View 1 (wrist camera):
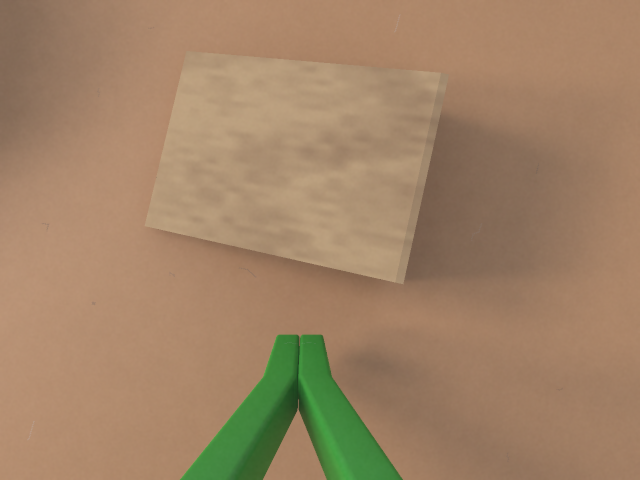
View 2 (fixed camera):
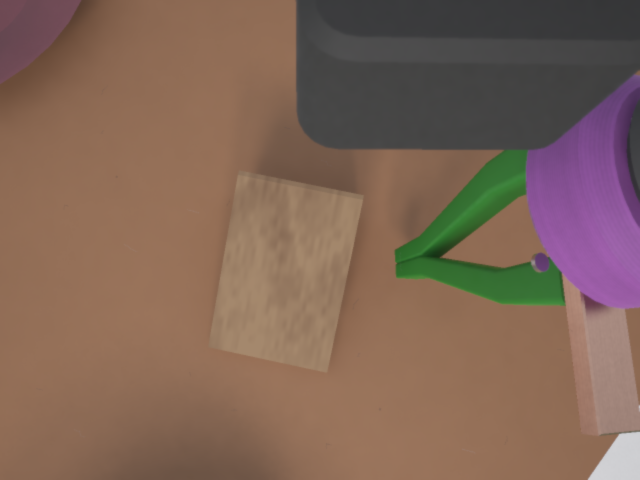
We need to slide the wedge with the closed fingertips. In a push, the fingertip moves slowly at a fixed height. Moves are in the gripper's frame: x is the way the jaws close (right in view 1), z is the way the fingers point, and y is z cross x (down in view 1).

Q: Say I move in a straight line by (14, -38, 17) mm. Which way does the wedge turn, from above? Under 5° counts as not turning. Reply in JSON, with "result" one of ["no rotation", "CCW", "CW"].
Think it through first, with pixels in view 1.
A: The push goes from (300, 352) to (351, 198).
In view 1, it goes mostly up.
The center of mass is at (320, 168).
The push's line passes right of the center of mass.
Pushing up, right of the center of mass, turns it counterclockwise.
Answer: {"result": "CCW"}

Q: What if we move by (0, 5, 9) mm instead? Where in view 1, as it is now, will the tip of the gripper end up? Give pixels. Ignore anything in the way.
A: (301, 348)
